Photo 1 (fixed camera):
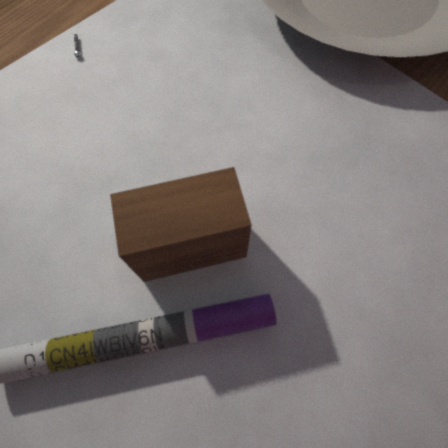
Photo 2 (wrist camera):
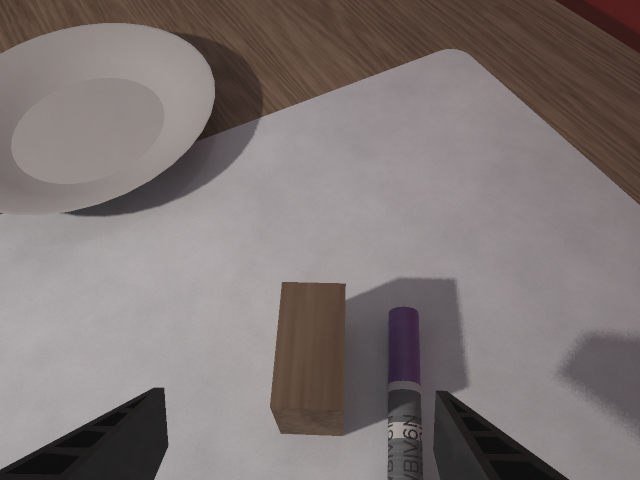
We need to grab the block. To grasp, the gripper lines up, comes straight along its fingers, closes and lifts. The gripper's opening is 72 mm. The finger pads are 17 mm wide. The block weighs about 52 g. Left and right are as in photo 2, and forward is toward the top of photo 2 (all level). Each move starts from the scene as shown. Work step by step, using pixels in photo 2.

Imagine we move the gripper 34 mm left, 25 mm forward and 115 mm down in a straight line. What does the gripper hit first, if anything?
Path of the gripper's tip: (299, 418) to (245, 425)
Height above the table: 120 mm to 5 mm
After 82 mm, a finger hits the block at (343, 408).
Answer: The block

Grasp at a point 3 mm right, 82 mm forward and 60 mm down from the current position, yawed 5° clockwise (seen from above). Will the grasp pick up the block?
Open fingertips: (240, 262) and (396, 275)
Their height above the table: 60 mm
Way in: clear.
Between the pads: nothing. They close 7 mm to the side of it.
Answer: No.

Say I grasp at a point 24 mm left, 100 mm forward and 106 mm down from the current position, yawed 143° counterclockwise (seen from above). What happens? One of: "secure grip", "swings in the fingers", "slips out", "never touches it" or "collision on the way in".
Open fingertips: (225, 249) and (323, 318)
Their height above the table: 14 mm
Way in: a finger hits the block at (332, 300).
Answer: collision on the way in

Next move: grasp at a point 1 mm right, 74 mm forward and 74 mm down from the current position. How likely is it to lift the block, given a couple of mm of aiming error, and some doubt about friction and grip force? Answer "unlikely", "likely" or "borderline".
Open fingertips: (239, 297) and (391, 298)
Their height above the table: 46 mm
Way in: clear.
The fingers overlap it by 11 mm from their tips.
Width at the pads: 30 mm
Once gripped, the pads press on it head-on.
Weight: about 52 g
Center of mass: (312, 360)
The pads can hold that.
Answer: likely

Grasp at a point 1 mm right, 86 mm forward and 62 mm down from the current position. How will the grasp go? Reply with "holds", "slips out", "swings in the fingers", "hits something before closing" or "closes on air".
Open fingertips: (236, 263) and (390, 263)
Their height above the table: 58 mm
Way in: clear.
Between the pads: nothing. They close 5 mm to the side of it.
Answer: closes on air
